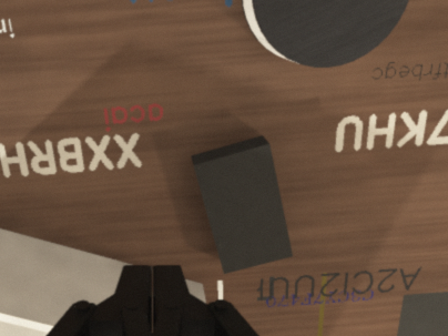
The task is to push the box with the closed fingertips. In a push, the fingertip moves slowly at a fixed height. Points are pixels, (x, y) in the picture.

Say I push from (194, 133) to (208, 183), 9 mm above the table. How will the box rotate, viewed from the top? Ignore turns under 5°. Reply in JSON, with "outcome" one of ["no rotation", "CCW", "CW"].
{"outcome": "CCW"}
